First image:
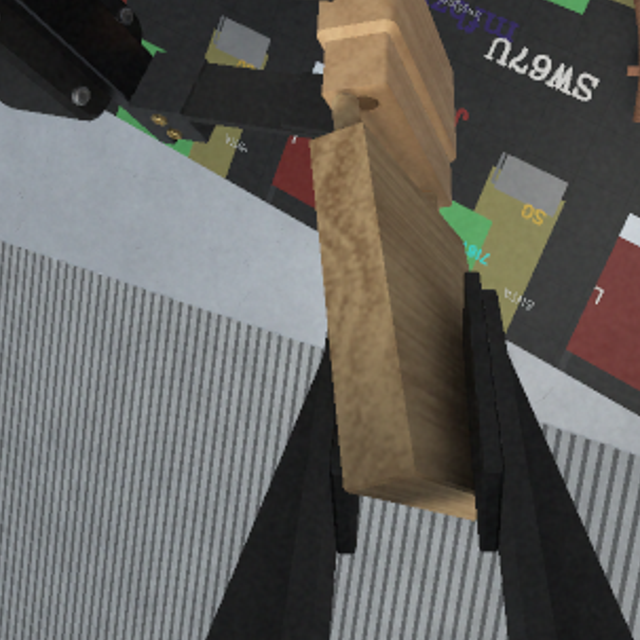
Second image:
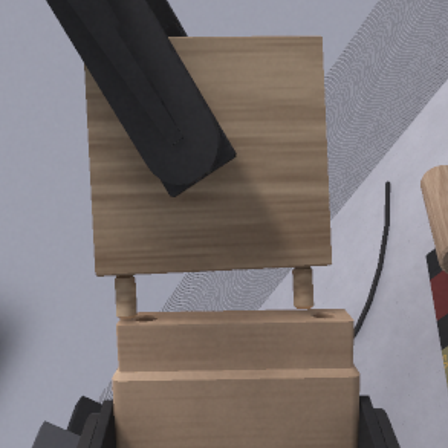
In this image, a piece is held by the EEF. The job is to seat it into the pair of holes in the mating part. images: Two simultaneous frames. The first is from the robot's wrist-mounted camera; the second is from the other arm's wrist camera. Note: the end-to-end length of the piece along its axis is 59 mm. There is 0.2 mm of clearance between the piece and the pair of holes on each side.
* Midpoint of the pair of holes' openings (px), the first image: [395, 157]
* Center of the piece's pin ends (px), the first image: [389, 152]

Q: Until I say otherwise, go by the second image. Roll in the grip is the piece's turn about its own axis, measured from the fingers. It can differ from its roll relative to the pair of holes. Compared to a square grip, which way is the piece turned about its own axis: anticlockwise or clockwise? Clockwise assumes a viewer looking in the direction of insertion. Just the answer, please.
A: Anticlockwise
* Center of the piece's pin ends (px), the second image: [216, 313]
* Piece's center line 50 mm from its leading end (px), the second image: [205, 83]
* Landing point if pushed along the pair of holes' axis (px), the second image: [216, 317]
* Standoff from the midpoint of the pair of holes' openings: 0.9 mm

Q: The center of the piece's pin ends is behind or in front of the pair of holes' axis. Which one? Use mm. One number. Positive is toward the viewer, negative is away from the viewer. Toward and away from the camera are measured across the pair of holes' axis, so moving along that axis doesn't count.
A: 0.0

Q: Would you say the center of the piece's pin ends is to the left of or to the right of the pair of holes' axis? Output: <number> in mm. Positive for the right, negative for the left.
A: -3.9

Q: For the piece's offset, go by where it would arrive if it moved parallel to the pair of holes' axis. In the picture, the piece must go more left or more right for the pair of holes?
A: More right

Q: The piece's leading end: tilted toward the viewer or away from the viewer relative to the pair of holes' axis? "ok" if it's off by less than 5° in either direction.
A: Toward

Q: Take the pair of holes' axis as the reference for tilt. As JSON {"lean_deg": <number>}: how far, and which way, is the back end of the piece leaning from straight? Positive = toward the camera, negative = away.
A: {"lean_deg": -9.5}
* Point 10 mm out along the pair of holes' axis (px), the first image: [395, 206]
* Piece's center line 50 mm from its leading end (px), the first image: [438, 438]

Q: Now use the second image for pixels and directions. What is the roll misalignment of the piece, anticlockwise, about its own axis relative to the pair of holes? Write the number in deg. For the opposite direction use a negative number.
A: 6.0
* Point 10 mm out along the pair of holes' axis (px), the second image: [233, 271]
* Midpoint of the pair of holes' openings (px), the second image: [234, 316]
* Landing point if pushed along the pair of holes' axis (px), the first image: [389, 147]

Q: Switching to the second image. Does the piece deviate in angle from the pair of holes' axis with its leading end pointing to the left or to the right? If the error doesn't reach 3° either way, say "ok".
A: ok

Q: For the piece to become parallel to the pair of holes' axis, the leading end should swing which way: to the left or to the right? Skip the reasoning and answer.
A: Left

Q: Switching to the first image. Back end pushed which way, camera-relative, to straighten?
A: Away from the camera.

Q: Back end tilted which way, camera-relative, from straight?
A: Toward the camera.
